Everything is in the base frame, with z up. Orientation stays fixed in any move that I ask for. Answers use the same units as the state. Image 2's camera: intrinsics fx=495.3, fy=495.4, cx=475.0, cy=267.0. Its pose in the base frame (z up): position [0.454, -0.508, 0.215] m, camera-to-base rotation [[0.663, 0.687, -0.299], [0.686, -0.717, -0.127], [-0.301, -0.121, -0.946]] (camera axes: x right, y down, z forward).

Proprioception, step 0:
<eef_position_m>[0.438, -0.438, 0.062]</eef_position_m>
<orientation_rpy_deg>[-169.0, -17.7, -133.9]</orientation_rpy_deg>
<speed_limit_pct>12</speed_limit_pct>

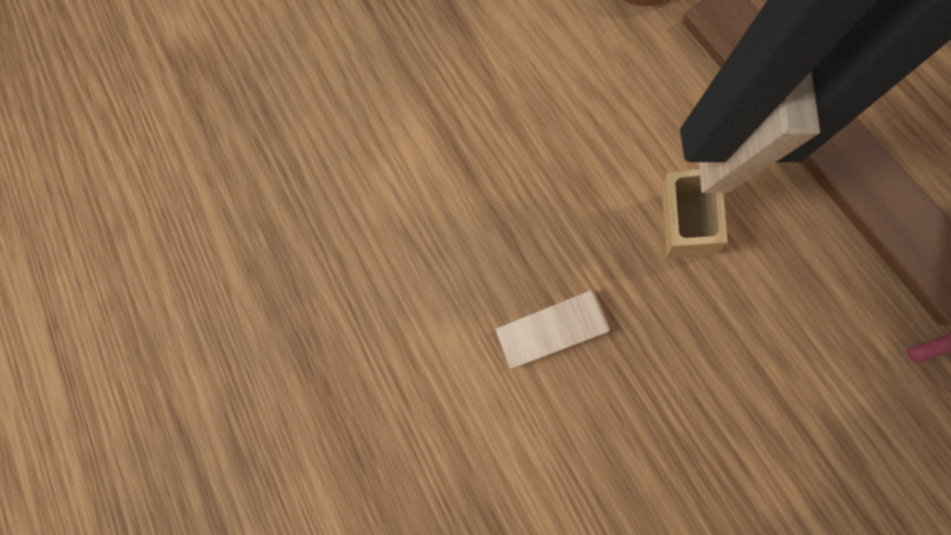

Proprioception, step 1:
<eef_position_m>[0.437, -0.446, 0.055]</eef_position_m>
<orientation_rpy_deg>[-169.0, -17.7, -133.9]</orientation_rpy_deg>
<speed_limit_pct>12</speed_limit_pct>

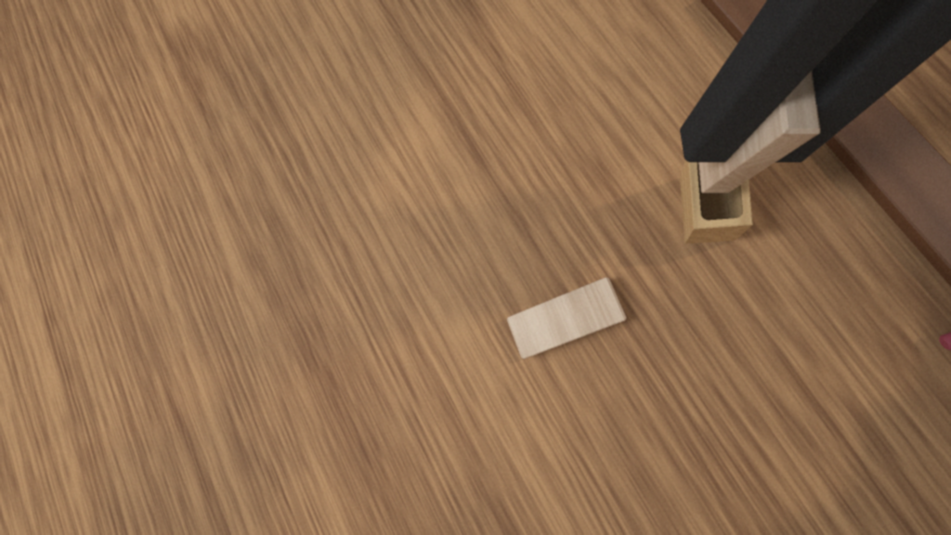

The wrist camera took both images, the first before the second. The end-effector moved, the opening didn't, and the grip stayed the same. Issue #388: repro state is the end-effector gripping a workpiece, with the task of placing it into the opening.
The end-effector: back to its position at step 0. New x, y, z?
[0.438, -0.438, 0.062]
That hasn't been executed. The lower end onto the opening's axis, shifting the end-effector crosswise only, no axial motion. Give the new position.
[0.443, -0.448, 0.055]
